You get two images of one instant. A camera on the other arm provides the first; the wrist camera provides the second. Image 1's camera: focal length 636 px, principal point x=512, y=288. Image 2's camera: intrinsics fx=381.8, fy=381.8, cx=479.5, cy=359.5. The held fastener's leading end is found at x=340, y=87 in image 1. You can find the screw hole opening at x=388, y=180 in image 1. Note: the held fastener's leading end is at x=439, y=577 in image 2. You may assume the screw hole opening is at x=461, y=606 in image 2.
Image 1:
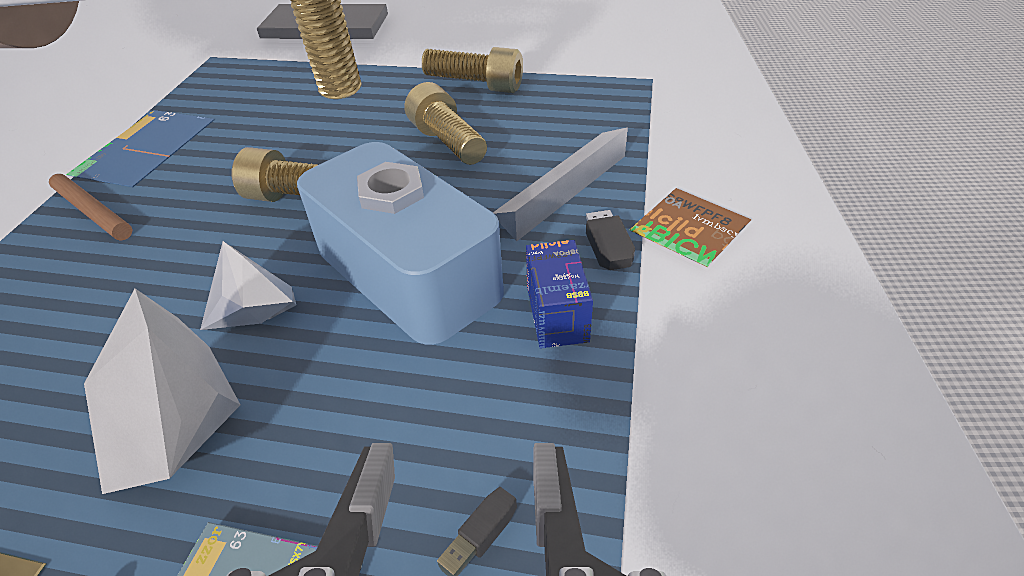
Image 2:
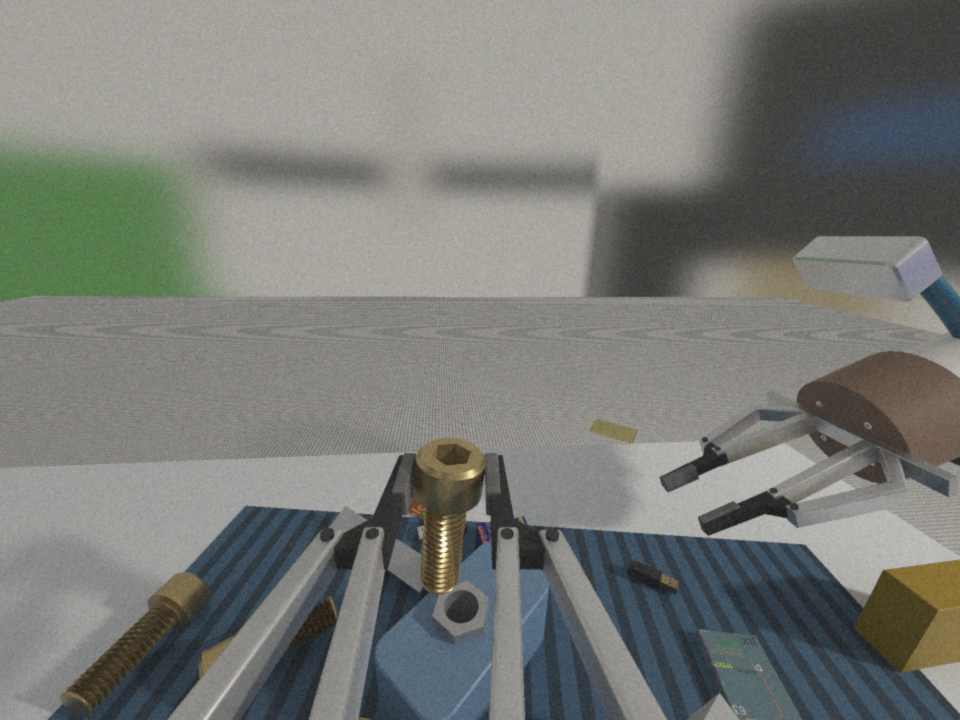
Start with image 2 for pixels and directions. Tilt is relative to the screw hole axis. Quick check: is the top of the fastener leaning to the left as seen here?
No.
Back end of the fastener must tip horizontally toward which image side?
Left
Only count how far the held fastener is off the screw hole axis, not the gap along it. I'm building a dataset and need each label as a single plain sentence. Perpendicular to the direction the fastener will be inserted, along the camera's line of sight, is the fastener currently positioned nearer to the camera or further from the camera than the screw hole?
It is positioned nearer to the camera.
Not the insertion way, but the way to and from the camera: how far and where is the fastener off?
16.6 mm too close to the camera
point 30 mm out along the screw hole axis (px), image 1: x=377, y=125
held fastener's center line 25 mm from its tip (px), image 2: x=443, y=539
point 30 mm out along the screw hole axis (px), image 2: x=461, y=567
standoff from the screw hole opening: 42.6 mm
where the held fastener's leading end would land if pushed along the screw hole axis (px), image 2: x=440, y=636
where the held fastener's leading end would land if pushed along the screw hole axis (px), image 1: x=360, y=167
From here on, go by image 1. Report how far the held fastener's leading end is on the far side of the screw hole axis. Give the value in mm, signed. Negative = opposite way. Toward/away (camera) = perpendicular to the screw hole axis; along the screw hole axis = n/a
16.3
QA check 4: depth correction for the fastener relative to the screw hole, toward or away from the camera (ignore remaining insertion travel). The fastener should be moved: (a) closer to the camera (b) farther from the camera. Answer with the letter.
a
